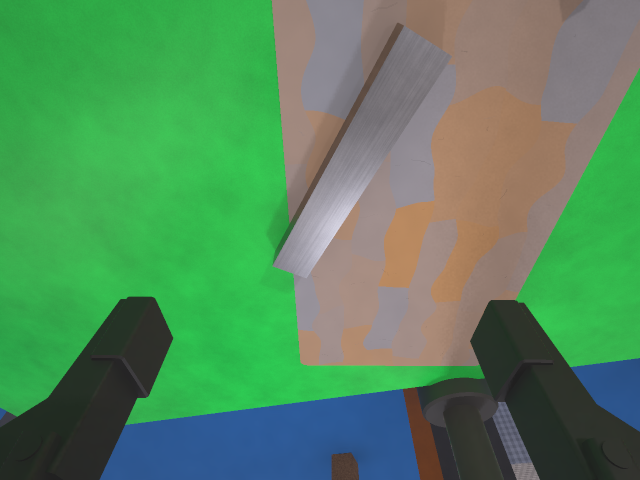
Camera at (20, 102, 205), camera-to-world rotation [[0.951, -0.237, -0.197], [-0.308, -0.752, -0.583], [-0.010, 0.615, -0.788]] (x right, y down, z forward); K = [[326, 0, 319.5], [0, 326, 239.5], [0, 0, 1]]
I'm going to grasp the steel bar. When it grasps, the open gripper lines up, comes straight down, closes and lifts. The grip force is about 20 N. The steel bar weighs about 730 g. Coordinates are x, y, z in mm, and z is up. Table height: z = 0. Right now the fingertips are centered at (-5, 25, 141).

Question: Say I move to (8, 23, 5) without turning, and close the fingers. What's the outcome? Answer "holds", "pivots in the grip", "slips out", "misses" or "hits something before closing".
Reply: pivots in the grip

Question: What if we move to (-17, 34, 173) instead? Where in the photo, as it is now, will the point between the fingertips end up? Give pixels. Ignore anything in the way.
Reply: (258, 422)

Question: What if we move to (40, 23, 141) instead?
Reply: (477, 294)
